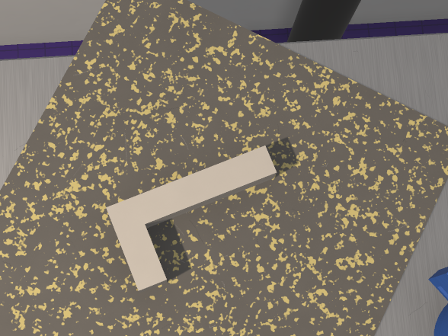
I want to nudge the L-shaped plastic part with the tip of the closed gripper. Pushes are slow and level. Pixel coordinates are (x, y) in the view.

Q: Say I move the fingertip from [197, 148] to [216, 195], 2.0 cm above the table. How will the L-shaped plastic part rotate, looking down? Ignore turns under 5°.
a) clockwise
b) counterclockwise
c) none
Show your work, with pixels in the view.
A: In the view, it goes mostly down.
The center of mass is at [178, 209].
The push's line passes right of the center of mass.
Pushing down, right of the center of mass, turns it clockwise.
Answer: a
